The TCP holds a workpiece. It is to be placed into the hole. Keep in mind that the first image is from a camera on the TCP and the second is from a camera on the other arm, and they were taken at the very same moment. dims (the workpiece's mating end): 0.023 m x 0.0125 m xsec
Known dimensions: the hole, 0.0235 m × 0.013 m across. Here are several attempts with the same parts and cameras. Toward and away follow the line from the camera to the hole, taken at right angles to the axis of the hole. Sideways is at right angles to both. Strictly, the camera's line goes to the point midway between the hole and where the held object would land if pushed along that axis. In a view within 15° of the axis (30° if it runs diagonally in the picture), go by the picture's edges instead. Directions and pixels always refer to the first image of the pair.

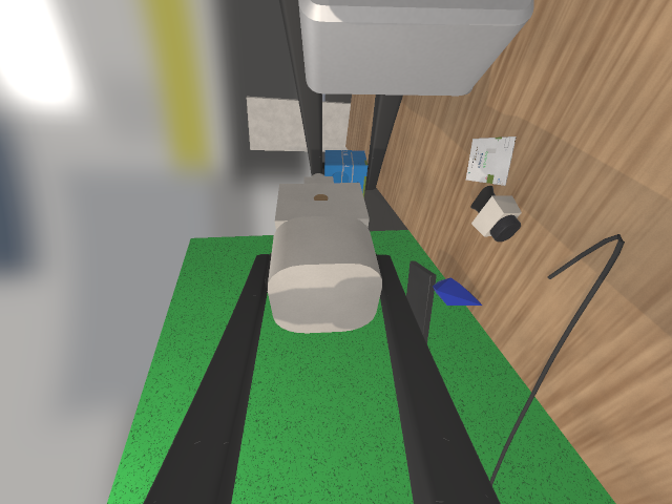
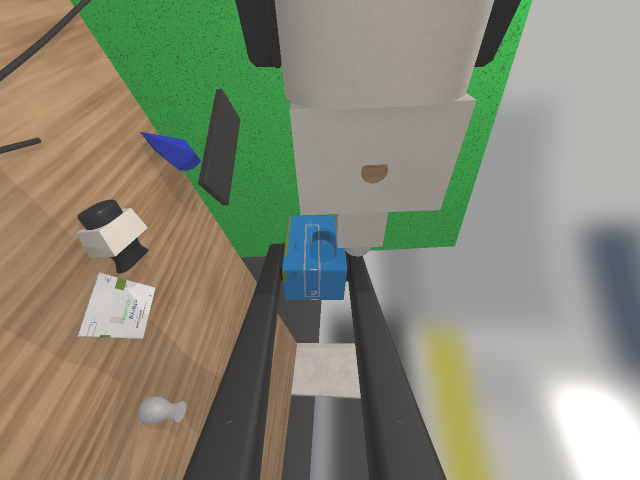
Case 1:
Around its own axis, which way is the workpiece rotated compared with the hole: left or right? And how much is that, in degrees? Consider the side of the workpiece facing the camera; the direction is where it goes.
0.0 degrees
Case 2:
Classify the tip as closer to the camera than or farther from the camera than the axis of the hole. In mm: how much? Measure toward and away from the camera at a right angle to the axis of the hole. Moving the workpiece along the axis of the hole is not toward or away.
closer, 4 mm
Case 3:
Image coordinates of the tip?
[318, 186]

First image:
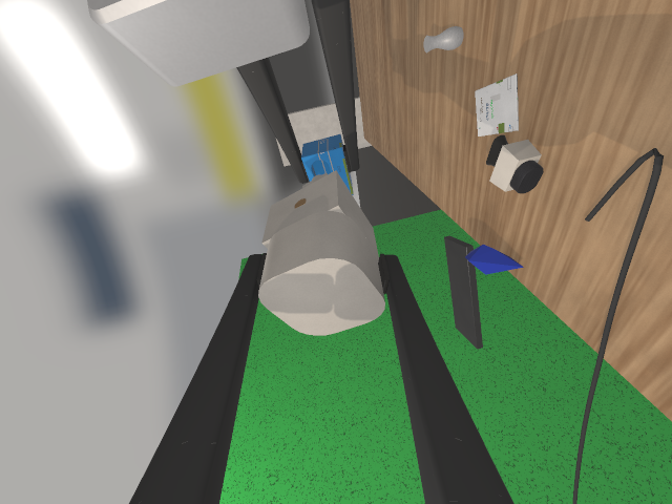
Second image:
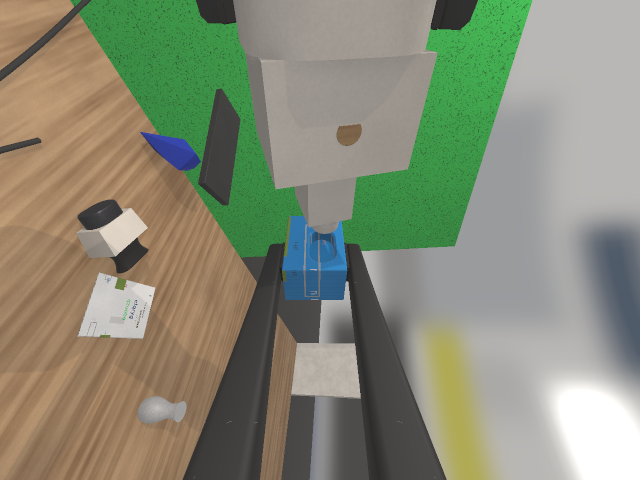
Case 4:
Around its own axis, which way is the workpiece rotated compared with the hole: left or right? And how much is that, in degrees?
left, 16.0 degrees
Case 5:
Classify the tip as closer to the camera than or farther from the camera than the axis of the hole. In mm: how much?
farther, 2 mm
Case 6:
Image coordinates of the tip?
[323, 187]

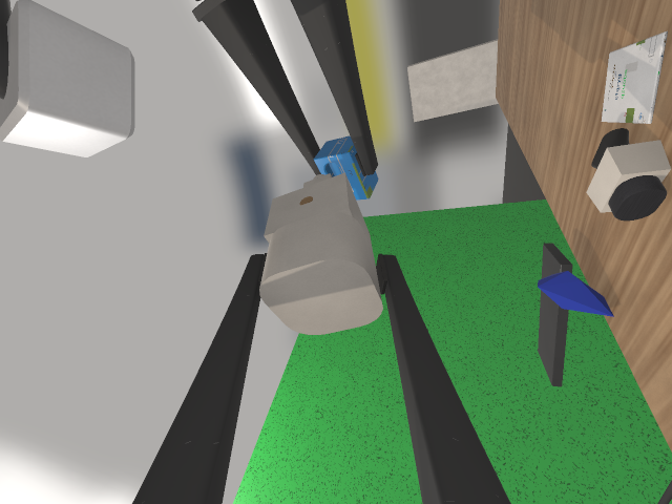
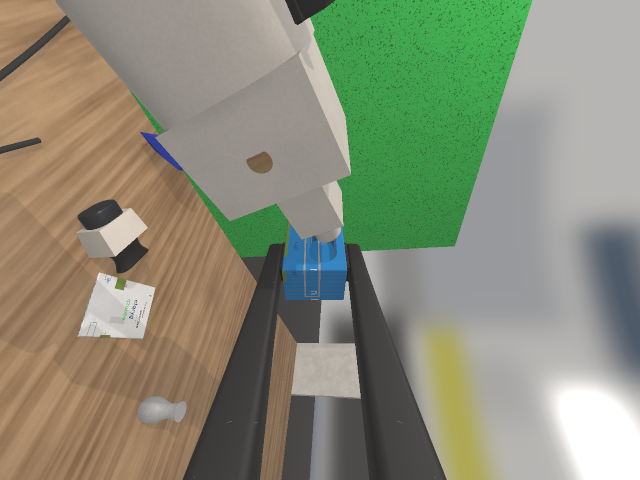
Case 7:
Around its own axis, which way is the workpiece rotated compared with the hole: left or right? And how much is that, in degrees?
right, 3.0 degrees
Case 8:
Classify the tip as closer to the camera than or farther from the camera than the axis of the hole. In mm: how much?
farther, 1 mm
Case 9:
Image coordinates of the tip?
[323, 187]

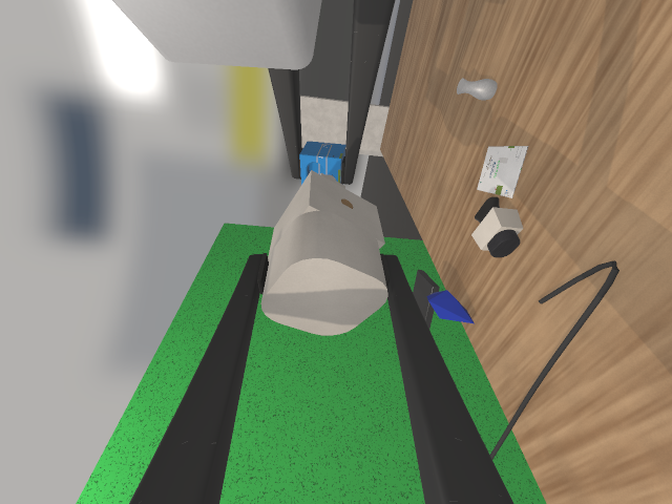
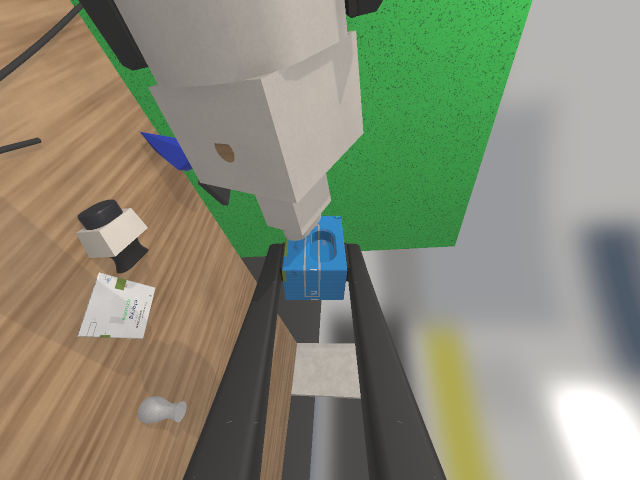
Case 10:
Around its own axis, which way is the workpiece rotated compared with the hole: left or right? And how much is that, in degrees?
right, 31.4 degrees
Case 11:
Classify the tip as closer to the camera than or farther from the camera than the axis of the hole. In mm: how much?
closer, 3 mm
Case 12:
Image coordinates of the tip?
[323, 187]
